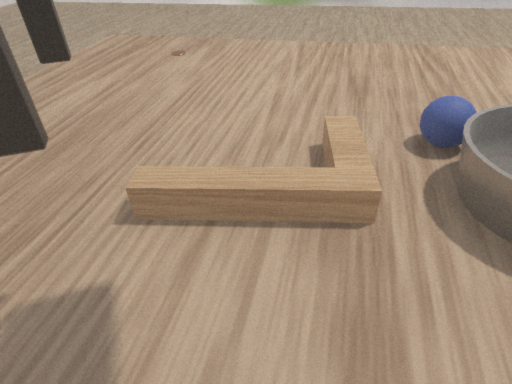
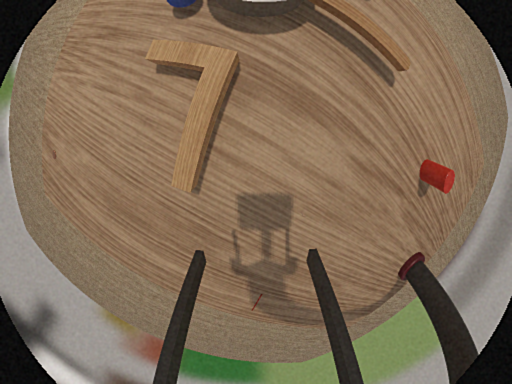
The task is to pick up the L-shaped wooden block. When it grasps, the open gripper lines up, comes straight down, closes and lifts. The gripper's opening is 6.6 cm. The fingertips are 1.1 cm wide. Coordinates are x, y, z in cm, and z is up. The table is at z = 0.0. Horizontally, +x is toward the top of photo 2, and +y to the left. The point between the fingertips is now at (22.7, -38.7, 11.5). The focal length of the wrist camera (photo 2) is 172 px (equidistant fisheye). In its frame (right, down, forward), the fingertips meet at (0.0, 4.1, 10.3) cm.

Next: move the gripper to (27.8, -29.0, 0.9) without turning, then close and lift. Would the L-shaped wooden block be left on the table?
Yes
